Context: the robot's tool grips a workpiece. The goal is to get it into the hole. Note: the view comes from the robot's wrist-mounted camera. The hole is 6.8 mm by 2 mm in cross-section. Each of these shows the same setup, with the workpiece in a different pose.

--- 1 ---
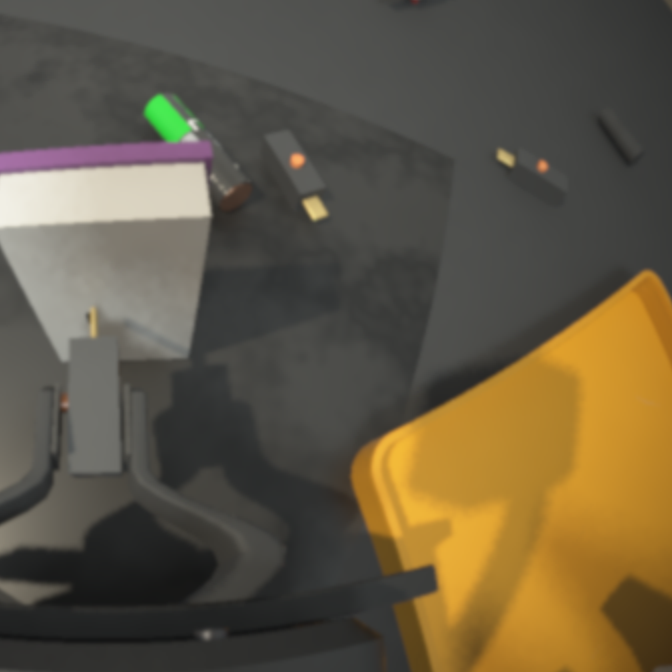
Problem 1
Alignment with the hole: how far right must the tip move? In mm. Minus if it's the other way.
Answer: -1

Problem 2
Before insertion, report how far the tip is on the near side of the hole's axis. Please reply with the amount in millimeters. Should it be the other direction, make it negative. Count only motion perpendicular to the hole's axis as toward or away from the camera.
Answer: 8

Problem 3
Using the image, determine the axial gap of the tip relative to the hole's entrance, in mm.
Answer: 2

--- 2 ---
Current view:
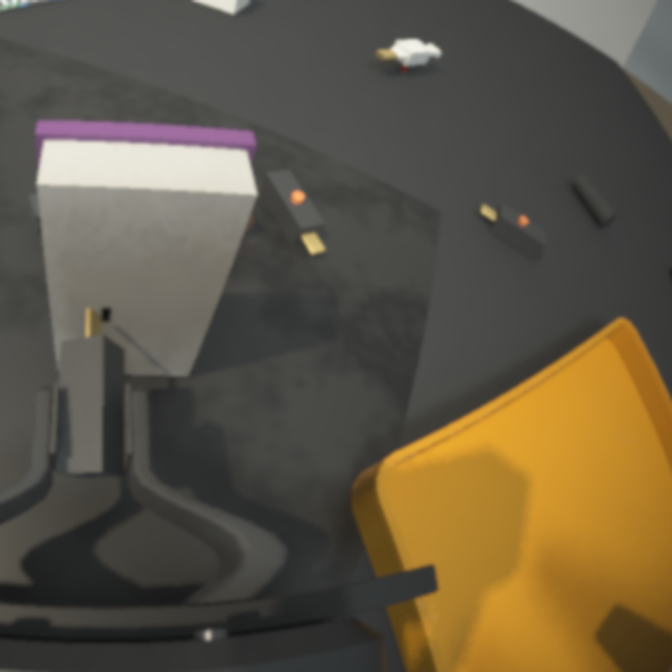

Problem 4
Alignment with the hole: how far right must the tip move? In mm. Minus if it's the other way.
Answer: 3

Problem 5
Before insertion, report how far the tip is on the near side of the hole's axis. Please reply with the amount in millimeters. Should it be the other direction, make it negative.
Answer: 3

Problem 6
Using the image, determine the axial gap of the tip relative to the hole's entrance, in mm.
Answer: 1

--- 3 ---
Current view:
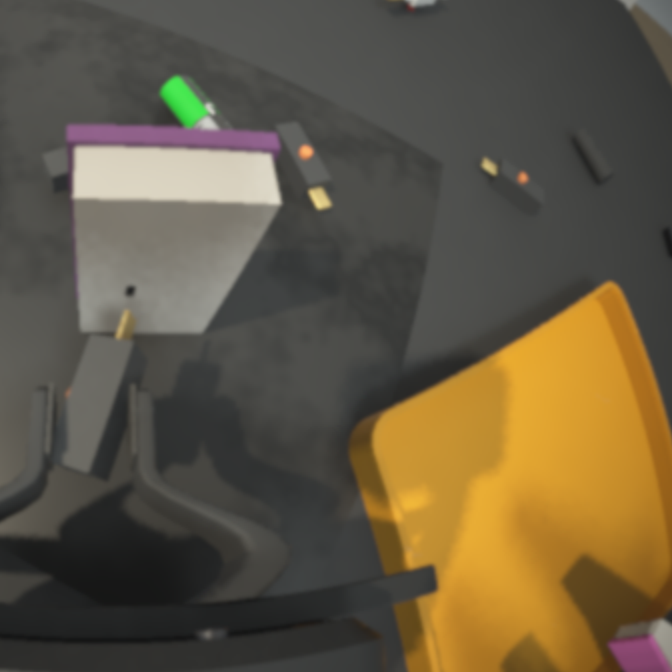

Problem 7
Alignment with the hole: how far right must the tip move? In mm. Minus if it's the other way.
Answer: 0

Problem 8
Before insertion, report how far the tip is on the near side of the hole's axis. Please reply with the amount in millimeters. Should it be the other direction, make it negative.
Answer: 9

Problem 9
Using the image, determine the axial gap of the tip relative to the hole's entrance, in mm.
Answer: 10

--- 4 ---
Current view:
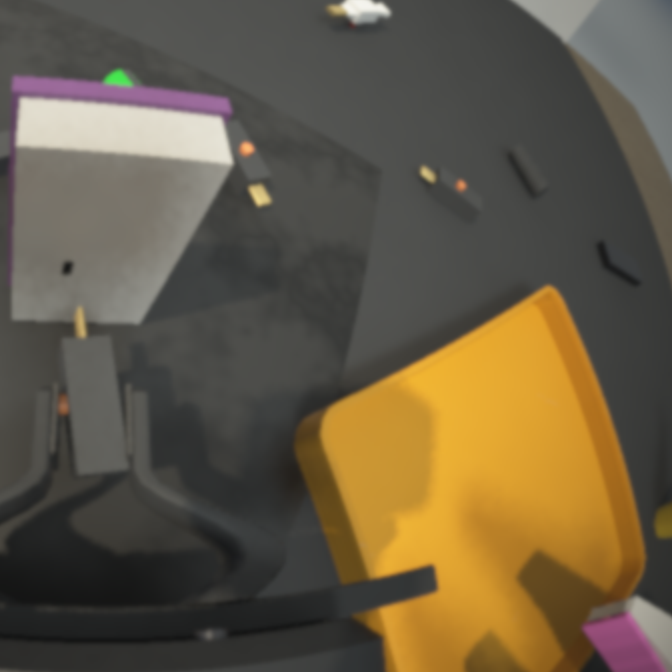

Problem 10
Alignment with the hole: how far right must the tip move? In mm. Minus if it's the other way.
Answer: -2

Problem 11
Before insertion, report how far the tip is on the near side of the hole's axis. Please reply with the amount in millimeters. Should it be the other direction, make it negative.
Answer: 0

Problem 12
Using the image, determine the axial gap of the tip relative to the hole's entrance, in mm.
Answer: 11

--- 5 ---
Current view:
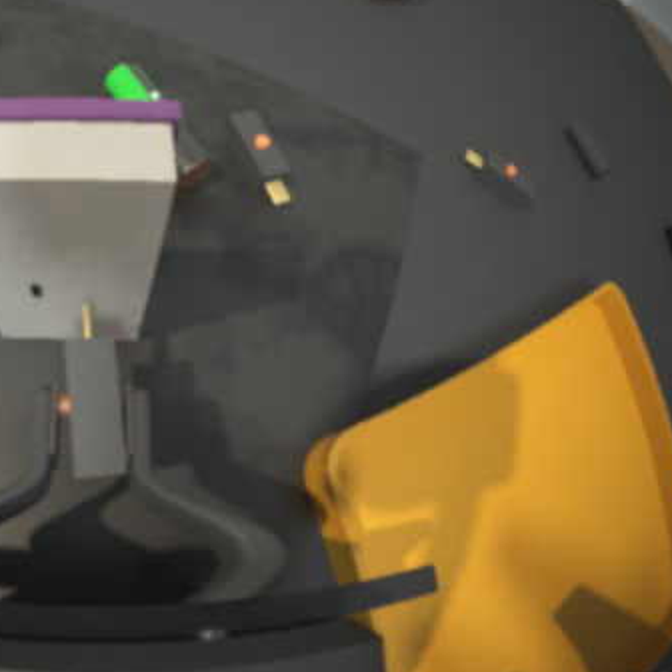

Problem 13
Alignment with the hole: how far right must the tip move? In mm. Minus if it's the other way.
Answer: -11

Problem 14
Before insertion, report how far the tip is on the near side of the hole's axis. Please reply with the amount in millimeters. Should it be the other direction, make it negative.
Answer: -1

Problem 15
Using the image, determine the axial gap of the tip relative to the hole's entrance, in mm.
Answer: 3

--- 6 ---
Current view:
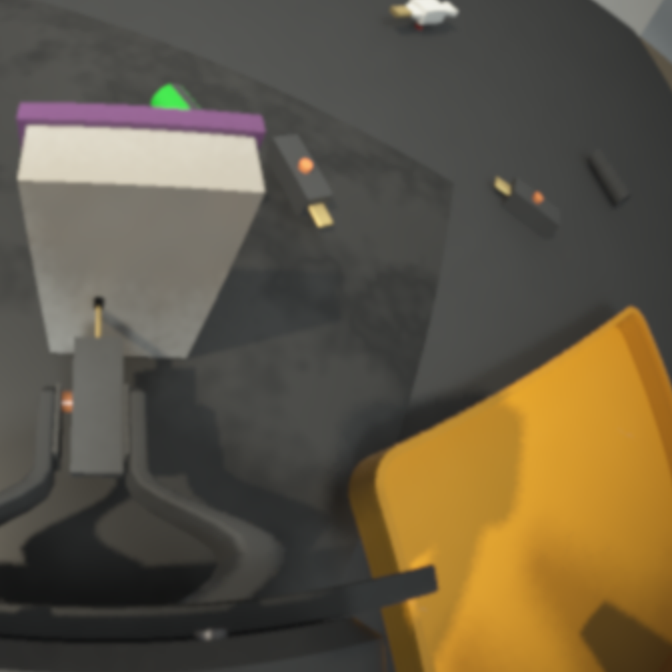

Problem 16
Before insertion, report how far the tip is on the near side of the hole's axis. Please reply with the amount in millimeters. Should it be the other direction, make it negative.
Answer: -4

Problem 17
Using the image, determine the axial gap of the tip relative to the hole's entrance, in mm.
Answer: 0

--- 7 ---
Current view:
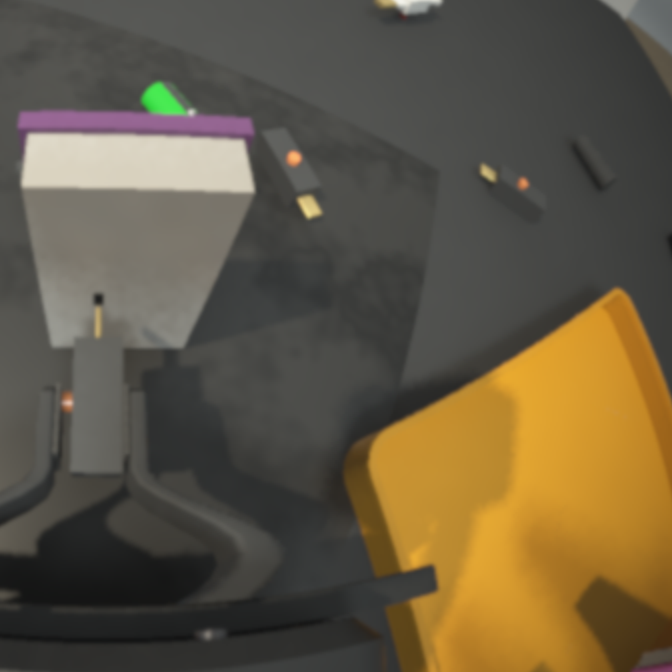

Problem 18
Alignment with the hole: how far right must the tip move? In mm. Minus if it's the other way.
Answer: 0

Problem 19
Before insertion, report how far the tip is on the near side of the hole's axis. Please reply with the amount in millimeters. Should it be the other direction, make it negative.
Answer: 0

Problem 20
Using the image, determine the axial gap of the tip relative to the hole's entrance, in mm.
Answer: 3

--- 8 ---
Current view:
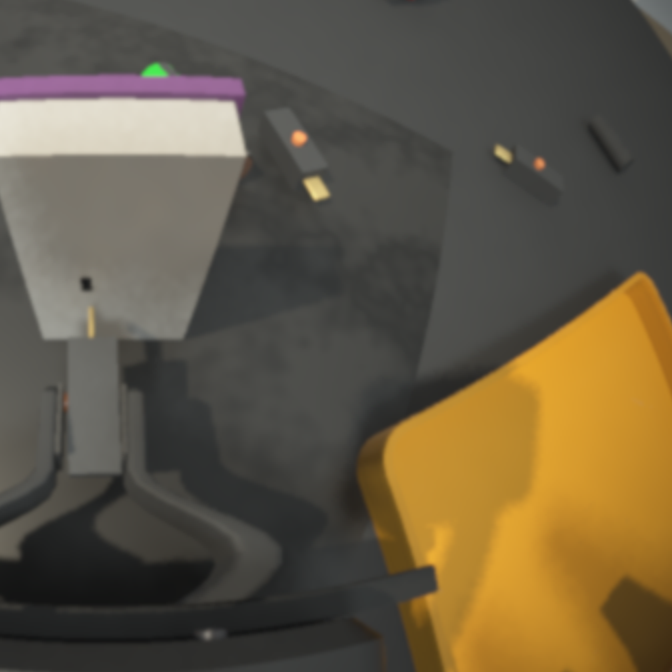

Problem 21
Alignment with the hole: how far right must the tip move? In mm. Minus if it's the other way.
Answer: -1

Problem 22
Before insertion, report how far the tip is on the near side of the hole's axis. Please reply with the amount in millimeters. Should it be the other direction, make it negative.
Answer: -8

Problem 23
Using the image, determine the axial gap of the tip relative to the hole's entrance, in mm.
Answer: 2
